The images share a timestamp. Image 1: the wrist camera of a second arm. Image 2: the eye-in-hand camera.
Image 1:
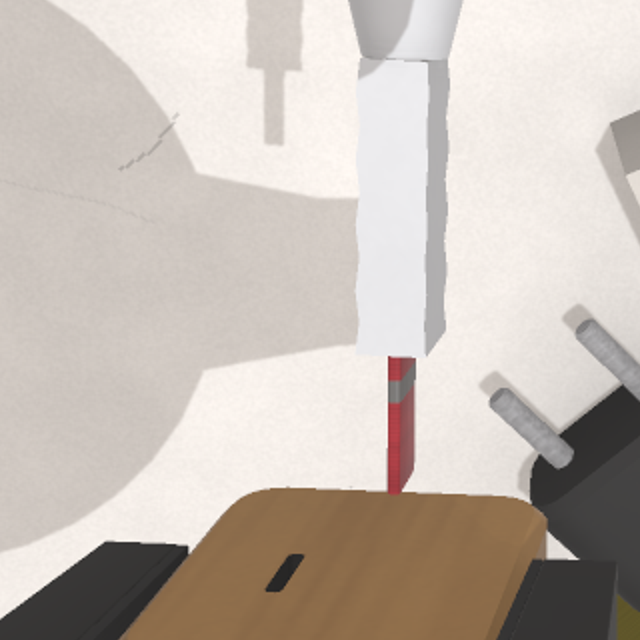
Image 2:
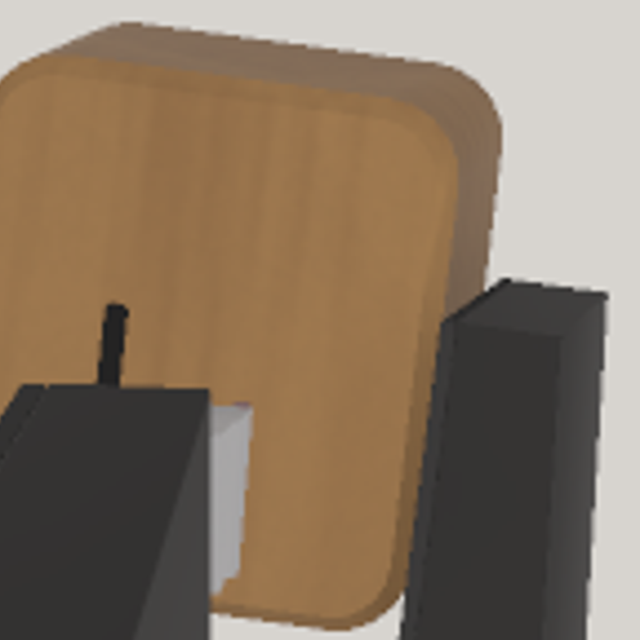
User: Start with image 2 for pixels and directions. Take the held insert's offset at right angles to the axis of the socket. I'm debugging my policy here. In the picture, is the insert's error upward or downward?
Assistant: Downward
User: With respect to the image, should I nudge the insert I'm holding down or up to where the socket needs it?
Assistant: up
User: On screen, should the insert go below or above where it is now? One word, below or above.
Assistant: above
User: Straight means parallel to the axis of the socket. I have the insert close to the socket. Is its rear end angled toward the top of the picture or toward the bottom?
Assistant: Top
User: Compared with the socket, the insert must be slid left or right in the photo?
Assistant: Left
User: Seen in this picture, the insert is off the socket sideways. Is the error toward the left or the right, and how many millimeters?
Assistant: Toward the right, 9.3 mm
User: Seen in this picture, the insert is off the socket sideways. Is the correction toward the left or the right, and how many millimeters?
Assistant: Toward the left, 9.3 mm
